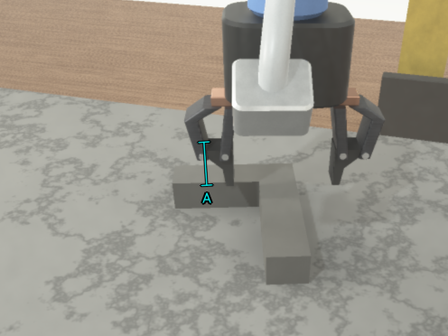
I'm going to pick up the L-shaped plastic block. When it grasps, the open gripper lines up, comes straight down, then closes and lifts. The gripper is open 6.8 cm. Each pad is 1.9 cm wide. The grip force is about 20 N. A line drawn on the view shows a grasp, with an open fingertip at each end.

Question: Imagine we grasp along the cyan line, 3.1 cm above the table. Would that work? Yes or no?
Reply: No
